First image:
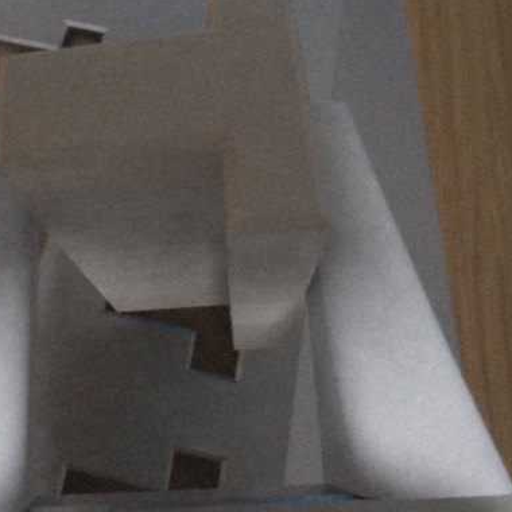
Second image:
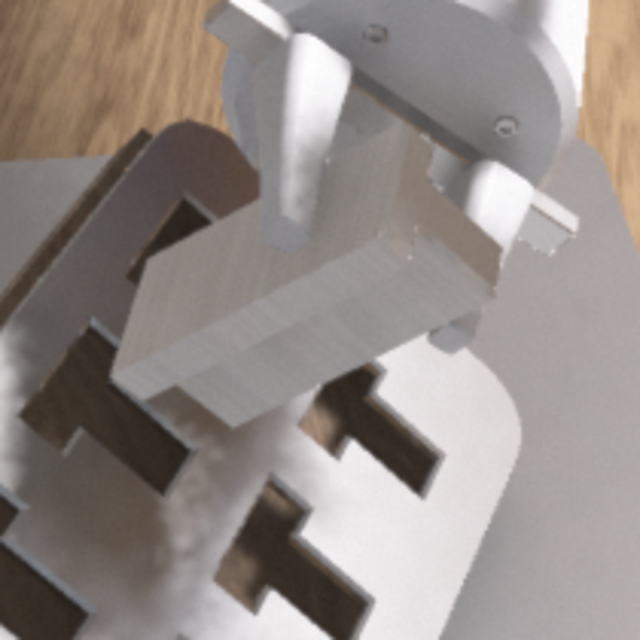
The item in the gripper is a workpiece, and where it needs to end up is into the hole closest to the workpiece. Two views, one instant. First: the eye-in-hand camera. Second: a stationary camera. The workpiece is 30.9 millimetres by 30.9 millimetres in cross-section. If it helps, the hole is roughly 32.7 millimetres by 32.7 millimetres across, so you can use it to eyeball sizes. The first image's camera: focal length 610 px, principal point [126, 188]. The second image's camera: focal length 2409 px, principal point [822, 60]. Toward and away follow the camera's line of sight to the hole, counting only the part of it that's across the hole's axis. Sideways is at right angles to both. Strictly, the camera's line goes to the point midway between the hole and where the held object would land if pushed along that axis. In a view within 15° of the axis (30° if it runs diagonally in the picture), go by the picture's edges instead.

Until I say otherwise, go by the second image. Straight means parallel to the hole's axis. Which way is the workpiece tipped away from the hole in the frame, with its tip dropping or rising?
rising

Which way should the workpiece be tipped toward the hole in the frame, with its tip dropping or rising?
dropping

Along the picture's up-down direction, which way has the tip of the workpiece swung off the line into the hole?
Upward

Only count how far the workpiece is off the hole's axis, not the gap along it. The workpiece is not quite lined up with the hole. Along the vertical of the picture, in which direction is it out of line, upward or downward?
Upward

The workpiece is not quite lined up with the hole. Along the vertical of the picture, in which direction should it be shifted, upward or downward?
Downward

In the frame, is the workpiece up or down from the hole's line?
It's up from the line in the frame.

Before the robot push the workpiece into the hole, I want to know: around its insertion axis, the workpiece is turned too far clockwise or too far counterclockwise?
Too far counterclockwise
